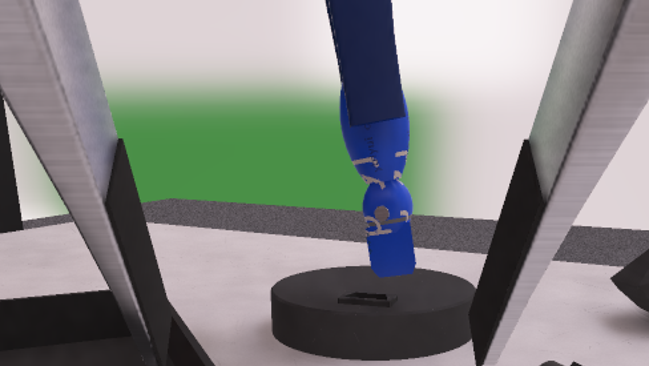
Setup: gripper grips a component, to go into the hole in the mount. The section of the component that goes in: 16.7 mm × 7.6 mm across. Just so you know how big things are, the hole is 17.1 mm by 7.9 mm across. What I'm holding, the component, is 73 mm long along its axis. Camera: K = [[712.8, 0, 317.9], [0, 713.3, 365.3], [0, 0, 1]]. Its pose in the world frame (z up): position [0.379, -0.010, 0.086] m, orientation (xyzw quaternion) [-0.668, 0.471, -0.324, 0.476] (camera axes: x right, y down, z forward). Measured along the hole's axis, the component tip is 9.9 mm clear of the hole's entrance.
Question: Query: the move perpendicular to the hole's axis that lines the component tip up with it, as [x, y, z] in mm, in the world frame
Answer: [4.2, 12.5, 0.0]
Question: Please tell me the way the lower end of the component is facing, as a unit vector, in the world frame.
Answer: [-0.02, -0.18, -0.98]
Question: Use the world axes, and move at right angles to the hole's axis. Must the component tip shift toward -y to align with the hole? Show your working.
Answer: Move to the right ≈ -10.9 mm, along [0.26, -0.96, 0.00]
Move further from the camera ≈ 7.3 mm, along [0.96, 0.26, 0.00]
y: -10.9 × -0.96 + 7.3 × 0.26 = 12.4 mm
Answer: no
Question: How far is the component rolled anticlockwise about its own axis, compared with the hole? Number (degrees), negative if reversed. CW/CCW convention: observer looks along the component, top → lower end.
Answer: -2
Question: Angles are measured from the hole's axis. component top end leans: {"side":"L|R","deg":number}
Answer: {"side":"L","deg":10}
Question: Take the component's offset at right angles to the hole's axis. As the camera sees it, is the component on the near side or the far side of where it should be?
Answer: the near side
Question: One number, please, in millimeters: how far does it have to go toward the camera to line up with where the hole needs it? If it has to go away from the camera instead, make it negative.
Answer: -7.3 mm
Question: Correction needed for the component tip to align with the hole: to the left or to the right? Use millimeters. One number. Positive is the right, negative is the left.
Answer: -10.9
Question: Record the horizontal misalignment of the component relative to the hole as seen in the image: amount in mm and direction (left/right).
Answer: 10.9 mm right
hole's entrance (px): (367, 295)
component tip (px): (398, 274)
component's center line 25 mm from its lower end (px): (387, 204)
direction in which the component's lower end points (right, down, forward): [0.18, 0.95, 0.25]
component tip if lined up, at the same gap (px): (368, 269)
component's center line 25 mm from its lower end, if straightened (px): (399, 203)
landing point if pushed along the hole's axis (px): (397, 300)
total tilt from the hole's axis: 11°
